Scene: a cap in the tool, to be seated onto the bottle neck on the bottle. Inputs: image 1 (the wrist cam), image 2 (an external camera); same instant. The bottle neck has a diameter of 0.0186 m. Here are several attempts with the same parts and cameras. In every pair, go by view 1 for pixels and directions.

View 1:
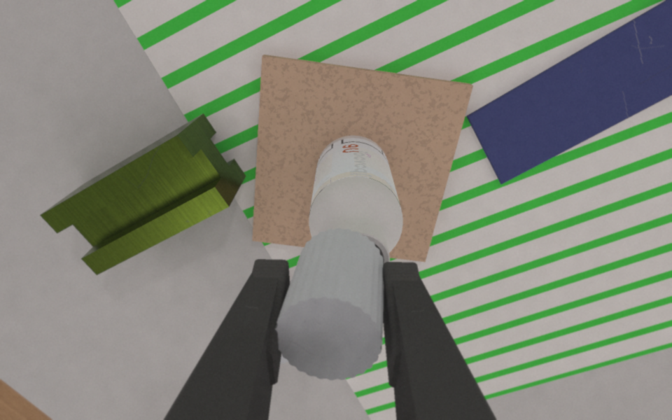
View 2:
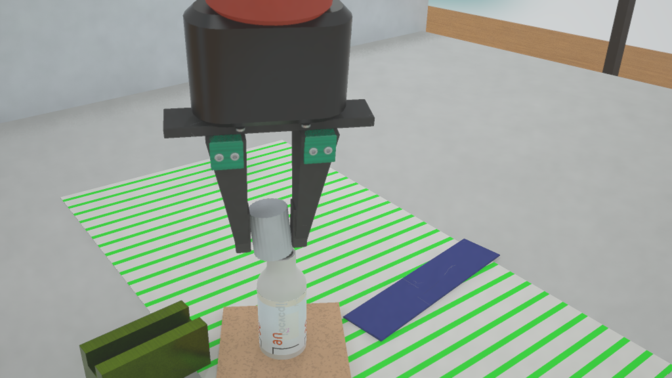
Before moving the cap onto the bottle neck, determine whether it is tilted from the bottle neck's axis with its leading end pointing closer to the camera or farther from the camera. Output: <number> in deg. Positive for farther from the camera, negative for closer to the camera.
0
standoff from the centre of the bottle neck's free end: 2 mm

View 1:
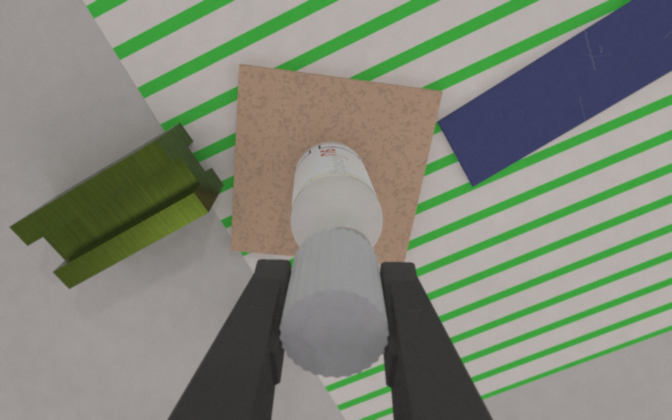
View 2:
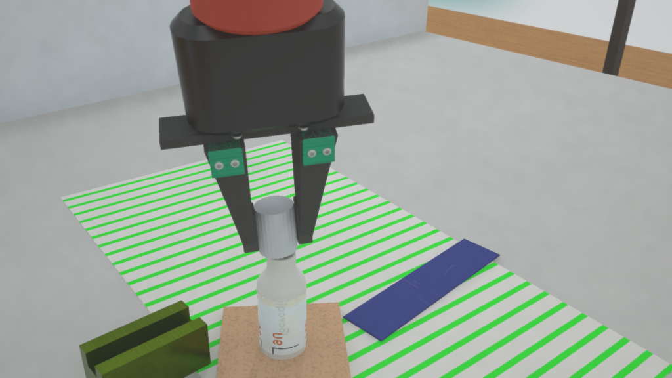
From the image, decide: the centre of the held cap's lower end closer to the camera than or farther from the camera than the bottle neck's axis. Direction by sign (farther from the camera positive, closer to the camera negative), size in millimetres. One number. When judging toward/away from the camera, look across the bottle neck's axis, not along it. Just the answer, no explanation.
+1
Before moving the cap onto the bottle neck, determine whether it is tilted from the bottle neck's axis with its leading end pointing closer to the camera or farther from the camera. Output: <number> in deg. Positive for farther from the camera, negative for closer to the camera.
+1
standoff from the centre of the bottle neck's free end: 4 mm

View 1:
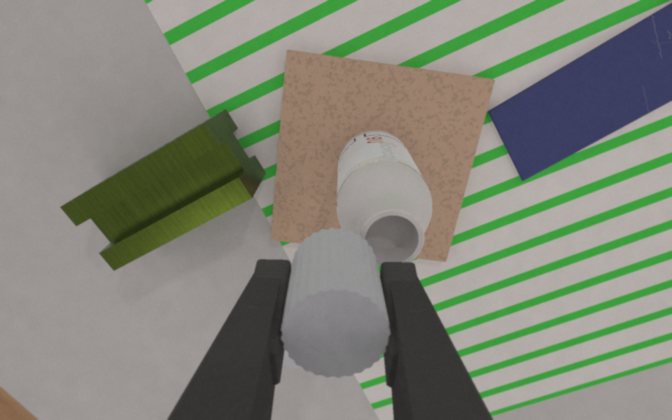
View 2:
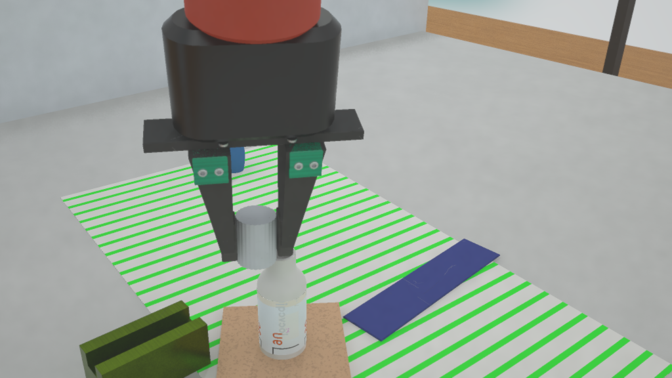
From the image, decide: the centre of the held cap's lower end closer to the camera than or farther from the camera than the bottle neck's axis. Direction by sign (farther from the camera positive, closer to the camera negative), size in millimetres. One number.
+6
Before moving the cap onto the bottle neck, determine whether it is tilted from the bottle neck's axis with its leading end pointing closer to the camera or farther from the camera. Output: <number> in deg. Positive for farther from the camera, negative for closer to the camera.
0
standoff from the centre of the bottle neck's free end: 2 mm

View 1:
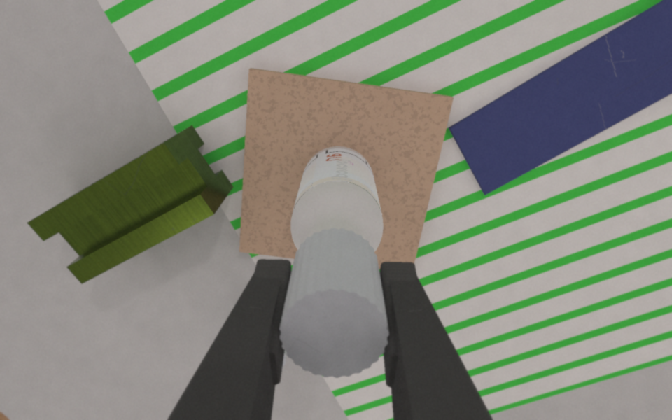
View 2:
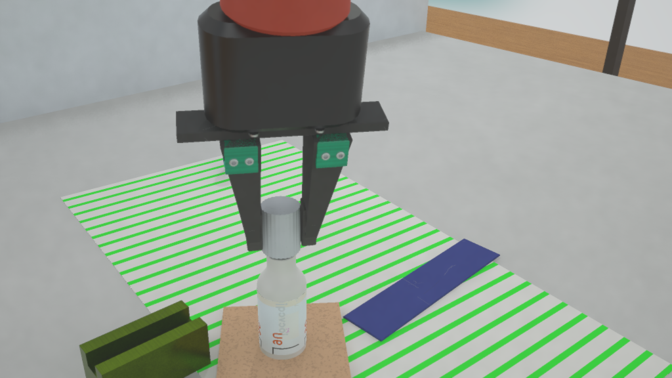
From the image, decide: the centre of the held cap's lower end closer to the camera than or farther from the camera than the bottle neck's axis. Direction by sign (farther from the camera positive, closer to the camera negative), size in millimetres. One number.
0
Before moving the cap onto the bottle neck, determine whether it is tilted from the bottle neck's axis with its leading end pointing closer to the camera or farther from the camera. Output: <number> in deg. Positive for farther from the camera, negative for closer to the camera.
0
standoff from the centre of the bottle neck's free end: 3 mm

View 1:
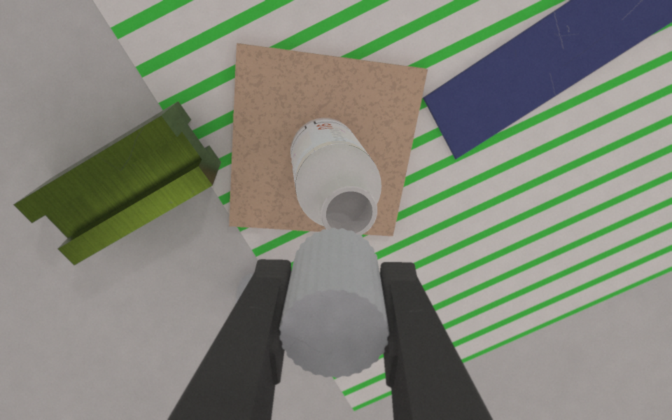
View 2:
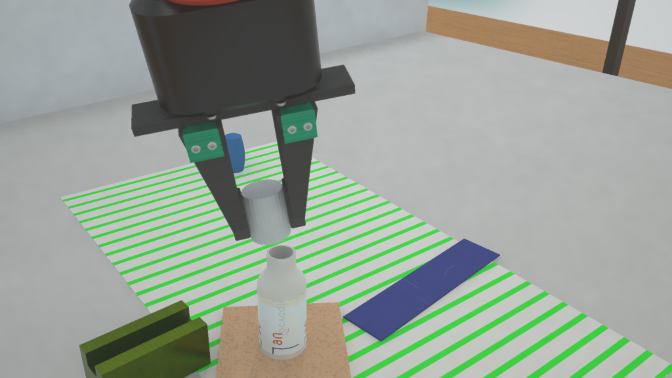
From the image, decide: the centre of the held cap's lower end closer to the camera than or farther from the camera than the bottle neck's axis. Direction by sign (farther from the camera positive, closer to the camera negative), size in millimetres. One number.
+5
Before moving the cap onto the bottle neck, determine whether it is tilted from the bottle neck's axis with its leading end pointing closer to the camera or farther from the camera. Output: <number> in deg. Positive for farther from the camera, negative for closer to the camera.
+4
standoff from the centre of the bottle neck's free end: 19 mm
